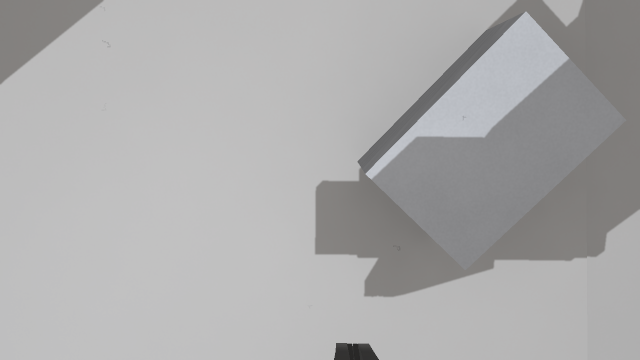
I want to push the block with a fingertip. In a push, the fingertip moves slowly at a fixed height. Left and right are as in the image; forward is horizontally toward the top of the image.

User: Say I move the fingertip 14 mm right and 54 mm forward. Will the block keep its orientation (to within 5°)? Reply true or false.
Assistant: false

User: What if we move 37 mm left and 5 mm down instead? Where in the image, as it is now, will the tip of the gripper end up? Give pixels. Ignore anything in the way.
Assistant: (235, 342)

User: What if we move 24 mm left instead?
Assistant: (273, 350)
